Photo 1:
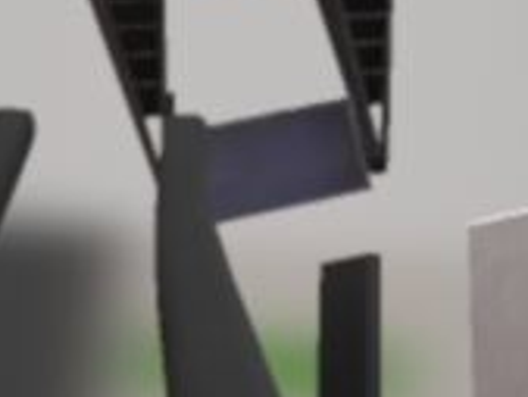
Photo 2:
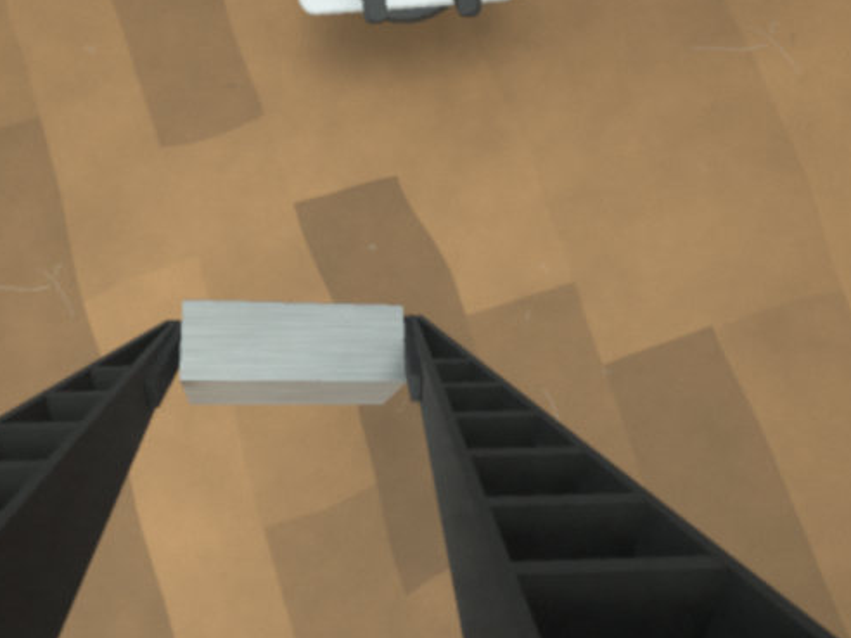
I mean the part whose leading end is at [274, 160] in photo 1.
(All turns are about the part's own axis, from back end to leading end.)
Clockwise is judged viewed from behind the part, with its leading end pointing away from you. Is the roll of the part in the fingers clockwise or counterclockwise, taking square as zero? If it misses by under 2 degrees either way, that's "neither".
Clockwise
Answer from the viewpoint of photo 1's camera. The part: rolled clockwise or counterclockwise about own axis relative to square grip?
Counterclockwise
